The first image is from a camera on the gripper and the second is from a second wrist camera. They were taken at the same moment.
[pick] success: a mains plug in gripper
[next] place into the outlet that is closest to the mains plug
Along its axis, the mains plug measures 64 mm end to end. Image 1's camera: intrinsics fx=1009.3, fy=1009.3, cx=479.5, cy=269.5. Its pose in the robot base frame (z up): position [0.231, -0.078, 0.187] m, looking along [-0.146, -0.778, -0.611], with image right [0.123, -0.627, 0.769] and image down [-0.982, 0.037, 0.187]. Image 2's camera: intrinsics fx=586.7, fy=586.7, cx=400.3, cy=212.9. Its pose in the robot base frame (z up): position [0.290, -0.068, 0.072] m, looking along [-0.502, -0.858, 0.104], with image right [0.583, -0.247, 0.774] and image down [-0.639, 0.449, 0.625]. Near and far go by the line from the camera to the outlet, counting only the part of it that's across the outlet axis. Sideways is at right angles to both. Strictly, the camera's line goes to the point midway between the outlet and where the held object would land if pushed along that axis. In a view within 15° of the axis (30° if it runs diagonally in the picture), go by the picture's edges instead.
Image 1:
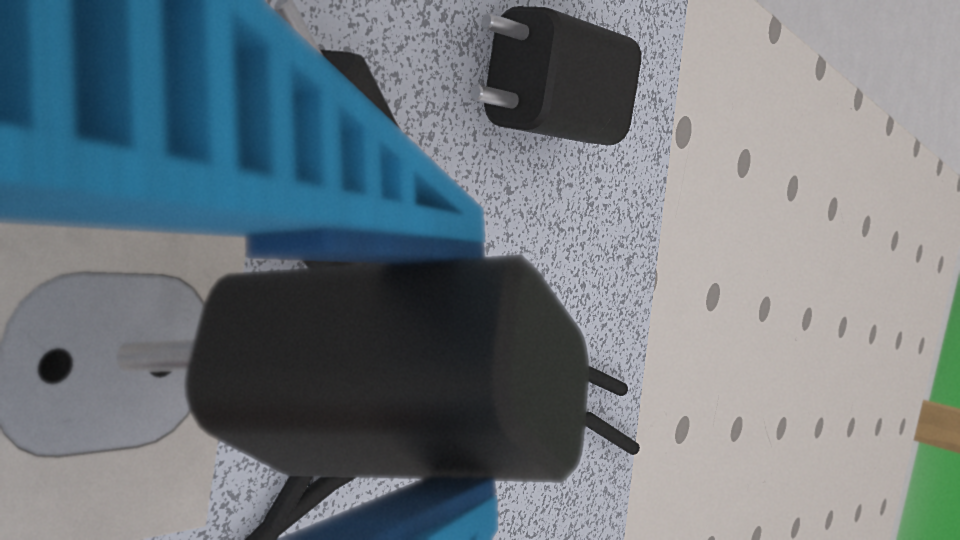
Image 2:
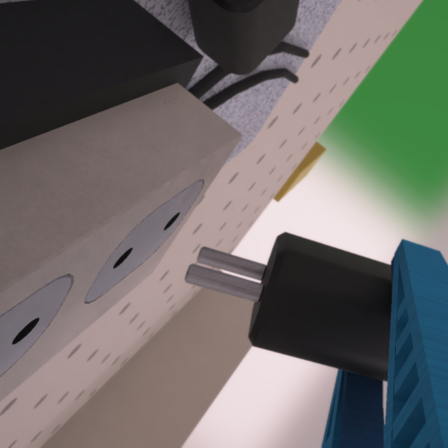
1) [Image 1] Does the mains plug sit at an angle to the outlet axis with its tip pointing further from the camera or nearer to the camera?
nearer
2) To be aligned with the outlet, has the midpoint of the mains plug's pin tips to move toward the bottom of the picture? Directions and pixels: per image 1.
yes
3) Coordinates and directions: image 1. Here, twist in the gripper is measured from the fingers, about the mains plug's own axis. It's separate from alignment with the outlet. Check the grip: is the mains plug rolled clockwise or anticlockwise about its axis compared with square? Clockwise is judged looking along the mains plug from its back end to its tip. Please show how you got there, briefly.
Across its tip, its midline runs from (161, 392) to (168, 366)
Square in the fingers, that would run from (165, 392) to (164, 366)
So it's rolled about 25° clockwise
=> clockwise
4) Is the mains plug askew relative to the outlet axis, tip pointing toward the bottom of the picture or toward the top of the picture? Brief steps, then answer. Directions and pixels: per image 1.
Tip at (164, 379)
50 mm back along its center line: (457, 374)
If it were straight, that would be at (394, 480)
The difference has a component of 126.4 px toward the top of the picture
At about 7.68 px/mm, that's 126.4 / 7.68 = 16.5 mm
Its back end leans asin(16.5 / 50) = 19° that way, so its tip points toward the bottom of the picture
=> down
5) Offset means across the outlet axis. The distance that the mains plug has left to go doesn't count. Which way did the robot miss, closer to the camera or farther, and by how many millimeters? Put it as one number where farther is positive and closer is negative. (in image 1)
+2.3 mm
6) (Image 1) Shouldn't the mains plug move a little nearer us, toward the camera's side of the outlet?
Yes
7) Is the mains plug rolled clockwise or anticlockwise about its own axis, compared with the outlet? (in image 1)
clockwise
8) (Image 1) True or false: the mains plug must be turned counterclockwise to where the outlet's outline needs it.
True
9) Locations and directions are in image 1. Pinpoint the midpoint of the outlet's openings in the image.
(111, 363)
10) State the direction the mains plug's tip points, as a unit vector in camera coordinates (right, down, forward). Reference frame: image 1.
[-0.92, 0.05, 0.38]
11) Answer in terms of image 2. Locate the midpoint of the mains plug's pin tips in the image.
(193, 262)
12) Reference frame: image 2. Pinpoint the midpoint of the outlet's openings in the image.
(148, 238)
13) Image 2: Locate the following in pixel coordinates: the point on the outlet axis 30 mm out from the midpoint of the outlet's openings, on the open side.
(253, 317)
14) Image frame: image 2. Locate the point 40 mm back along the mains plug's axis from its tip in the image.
(353, 308)
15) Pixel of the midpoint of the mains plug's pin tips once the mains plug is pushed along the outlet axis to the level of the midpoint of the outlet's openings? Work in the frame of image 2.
(155, 233)
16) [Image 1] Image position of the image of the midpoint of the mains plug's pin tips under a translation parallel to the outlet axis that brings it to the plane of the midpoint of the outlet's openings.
(125, 362)
